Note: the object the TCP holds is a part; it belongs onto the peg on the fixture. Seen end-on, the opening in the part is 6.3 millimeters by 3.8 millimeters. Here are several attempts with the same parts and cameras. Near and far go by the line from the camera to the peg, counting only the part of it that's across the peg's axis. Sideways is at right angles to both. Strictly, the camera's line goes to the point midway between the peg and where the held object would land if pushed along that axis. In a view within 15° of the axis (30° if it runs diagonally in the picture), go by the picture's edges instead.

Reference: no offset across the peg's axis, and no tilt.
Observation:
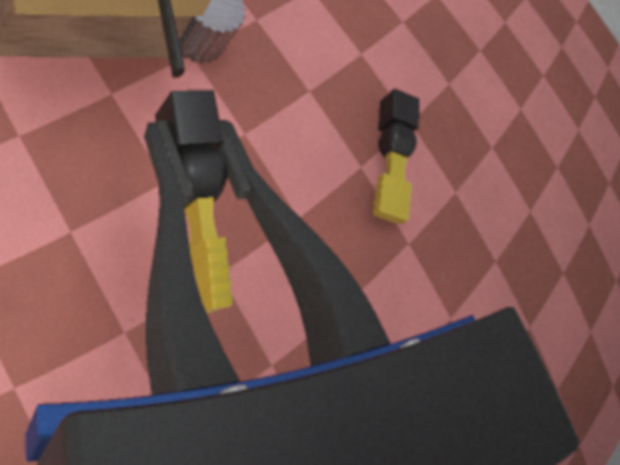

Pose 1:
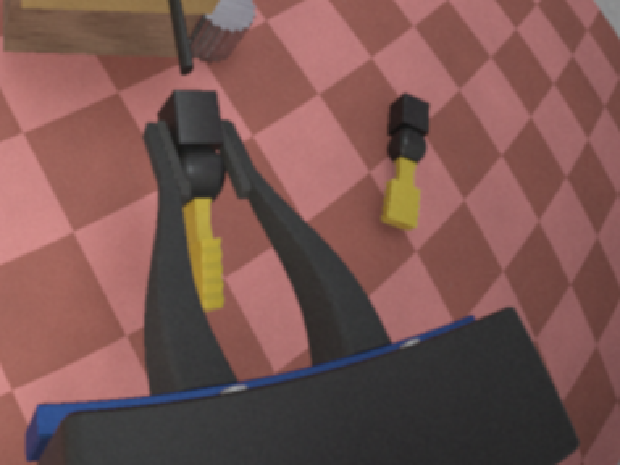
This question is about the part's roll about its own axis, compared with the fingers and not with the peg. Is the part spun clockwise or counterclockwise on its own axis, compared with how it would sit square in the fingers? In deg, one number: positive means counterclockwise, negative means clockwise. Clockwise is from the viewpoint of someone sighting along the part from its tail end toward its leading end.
0
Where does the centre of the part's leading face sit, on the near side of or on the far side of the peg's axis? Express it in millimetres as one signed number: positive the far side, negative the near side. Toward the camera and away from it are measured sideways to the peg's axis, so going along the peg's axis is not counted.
3.7
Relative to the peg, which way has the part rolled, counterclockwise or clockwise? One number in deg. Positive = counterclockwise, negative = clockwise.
0
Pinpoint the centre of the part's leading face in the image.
(186, 102)
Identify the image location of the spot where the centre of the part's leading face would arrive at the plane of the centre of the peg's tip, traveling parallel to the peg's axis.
(182, 78)
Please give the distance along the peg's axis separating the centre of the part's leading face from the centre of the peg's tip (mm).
7.0

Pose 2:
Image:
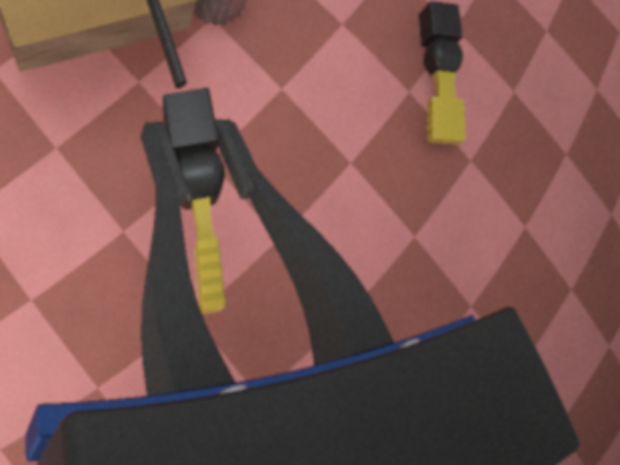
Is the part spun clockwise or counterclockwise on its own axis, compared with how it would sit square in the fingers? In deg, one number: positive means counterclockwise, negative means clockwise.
19
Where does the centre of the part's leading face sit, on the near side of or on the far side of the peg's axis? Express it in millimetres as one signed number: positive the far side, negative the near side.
1.5
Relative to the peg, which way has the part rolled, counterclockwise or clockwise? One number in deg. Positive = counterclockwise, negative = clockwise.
5
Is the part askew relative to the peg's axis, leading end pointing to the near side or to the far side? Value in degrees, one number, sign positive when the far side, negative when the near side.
9
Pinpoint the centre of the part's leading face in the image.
(185, 102)
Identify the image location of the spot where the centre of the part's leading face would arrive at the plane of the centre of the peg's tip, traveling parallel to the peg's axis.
(180, 86)
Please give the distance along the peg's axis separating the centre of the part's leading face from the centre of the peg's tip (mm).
4.4

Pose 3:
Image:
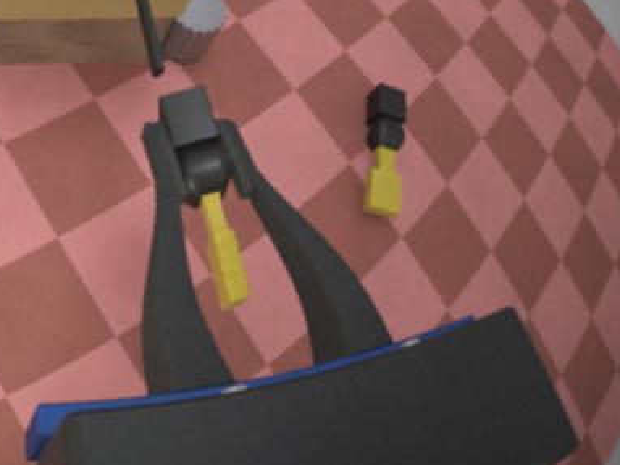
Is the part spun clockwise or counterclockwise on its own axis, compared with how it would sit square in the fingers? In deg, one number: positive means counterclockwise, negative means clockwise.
17
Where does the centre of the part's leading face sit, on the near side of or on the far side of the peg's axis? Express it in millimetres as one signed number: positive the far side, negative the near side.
1.9
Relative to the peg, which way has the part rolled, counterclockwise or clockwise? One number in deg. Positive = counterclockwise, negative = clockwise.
17
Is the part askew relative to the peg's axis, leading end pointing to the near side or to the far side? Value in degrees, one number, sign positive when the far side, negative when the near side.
1
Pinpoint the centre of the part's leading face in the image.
(180, 103)
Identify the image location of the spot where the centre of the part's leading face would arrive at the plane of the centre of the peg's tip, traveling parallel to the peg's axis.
(173, 72)
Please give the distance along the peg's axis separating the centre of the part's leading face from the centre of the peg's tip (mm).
9.3

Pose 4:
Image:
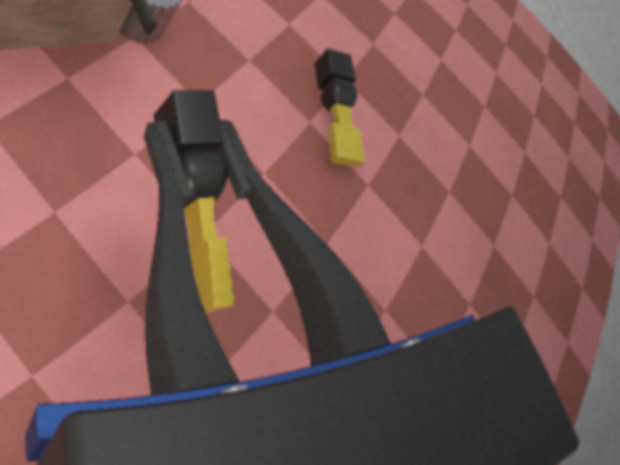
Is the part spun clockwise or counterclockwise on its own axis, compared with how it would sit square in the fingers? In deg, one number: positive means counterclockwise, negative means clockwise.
-4
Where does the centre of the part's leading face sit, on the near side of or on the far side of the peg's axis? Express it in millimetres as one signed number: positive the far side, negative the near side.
0.0
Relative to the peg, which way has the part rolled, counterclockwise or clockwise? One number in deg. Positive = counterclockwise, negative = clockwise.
3
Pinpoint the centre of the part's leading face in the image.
(183, 102)
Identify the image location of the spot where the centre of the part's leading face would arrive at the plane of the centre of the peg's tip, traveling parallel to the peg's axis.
(151, 28)
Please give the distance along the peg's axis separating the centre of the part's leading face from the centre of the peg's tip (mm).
24.1

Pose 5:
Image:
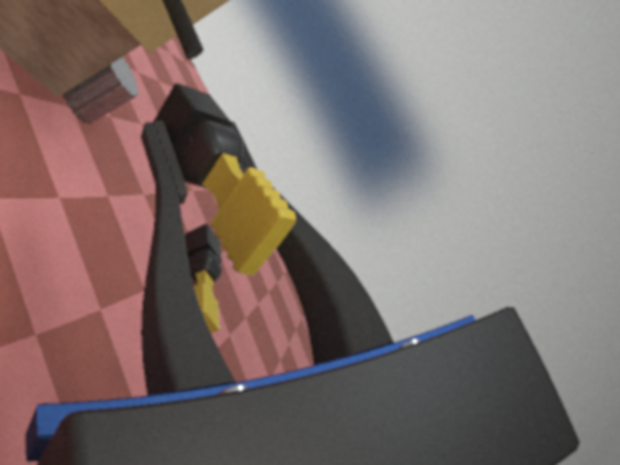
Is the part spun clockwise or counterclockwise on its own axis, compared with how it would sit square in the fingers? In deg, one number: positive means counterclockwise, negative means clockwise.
-20
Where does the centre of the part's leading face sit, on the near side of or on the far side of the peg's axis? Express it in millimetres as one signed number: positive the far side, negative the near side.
0.3
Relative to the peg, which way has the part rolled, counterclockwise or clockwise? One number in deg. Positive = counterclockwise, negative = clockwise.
25
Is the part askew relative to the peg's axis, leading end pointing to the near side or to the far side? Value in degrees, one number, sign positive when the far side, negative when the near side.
15
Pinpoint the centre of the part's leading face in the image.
(179, 111)
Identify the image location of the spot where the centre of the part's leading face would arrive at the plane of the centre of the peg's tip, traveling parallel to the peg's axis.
(164, 67)
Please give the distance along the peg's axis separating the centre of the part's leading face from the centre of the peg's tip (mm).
16.6

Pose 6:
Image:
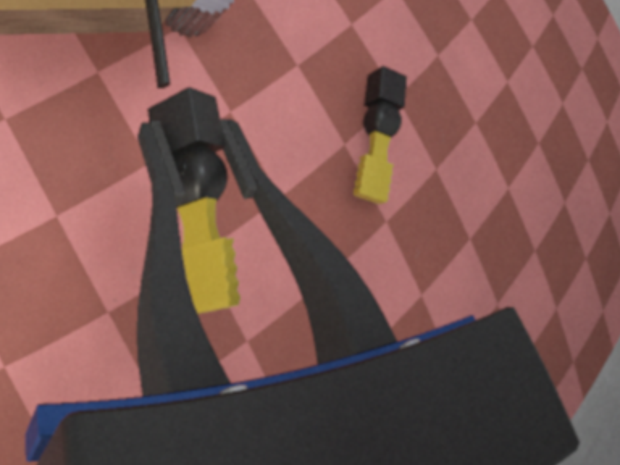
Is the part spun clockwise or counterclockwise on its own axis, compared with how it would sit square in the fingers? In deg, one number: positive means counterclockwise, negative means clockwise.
-31
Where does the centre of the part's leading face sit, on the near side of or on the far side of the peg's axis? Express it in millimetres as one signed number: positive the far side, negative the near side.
-0.1
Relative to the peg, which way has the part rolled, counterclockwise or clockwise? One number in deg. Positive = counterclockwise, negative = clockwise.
-31
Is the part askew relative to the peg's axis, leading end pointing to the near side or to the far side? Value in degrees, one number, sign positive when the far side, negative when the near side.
10
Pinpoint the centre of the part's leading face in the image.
(181, 102)
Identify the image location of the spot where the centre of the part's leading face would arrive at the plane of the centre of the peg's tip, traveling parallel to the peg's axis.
(179, 83)
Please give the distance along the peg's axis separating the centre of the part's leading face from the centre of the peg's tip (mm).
5.1

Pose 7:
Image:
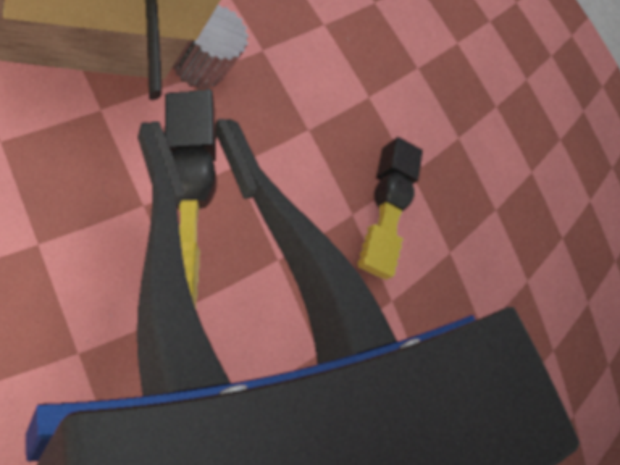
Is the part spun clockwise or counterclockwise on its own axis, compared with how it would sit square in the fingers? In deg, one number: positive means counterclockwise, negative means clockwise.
26
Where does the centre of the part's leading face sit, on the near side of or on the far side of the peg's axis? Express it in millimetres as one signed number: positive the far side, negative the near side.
3.4
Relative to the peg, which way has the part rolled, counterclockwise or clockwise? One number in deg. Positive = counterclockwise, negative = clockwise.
25
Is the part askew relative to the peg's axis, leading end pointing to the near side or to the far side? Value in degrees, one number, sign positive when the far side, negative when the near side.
-3
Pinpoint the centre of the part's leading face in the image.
(190, 101)
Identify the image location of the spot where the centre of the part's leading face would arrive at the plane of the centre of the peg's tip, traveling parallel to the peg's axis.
(190, 99)
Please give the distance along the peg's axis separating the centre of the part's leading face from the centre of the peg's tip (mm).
0.8
